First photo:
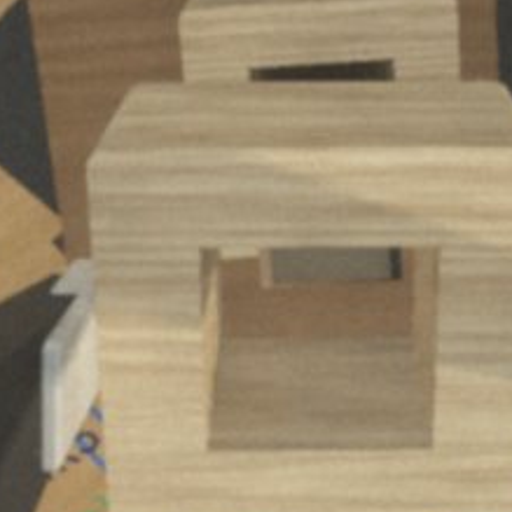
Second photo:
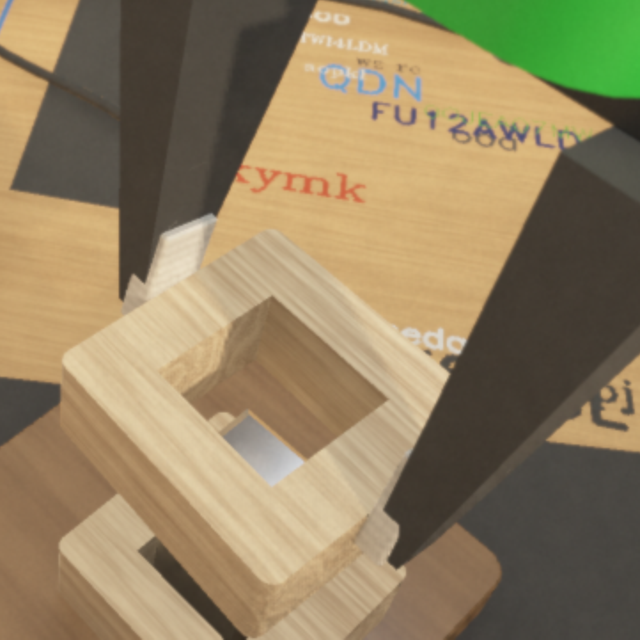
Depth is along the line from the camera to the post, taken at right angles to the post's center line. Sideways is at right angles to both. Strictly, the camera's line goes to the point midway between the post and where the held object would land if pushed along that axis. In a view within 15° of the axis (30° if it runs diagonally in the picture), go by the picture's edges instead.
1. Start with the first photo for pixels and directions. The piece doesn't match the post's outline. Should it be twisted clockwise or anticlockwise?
anticlockwise
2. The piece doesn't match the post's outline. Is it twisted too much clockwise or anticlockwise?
clockwise
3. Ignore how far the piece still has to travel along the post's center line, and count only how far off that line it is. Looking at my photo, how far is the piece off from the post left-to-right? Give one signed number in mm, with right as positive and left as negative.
-1.4 mm
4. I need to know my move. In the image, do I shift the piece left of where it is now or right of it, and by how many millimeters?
Right of it, 1.4 mm
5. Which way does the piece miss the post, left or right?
left
